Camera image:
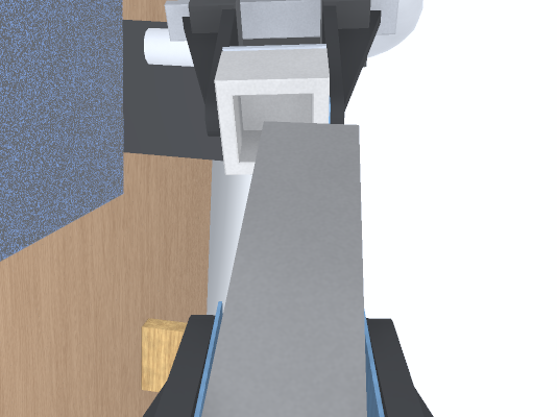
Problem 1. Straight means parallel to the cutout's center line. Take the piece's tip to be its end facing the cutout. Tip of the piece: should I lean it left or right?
Left.
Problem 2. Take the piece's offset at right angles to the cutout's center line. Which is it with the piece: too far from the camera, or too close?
Too close to the camera, 9.5 mm.
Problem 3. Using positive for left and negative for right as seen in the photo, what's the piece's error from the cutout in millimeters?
-8.9 mm
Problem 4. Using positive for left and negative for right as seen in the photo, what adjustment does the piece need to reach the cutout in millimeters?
+8.9 mm
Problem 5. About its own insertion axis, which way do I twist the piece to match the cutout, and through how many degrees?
Counterclockwise, through 2 degrees.
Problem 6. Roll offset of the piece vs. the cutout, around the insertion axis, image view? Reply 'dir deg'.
cw 2
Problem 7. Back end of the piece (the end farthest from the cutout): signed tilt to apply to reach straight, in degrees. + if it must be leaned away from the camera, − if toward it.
-2°
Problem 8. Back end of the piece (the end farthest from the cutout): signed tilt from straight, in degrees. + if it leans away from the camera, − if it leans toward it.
2°
